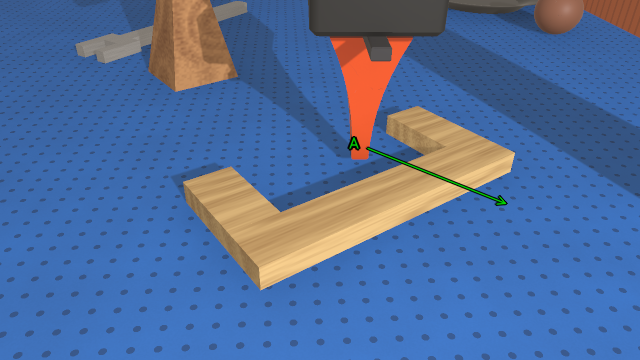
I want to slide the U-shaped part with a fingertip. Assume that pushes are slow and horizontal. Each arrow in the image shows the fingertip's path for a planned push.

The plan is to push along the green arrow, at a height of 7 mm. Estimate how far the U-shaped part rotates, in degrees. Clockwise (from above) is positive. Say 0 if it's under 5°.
29
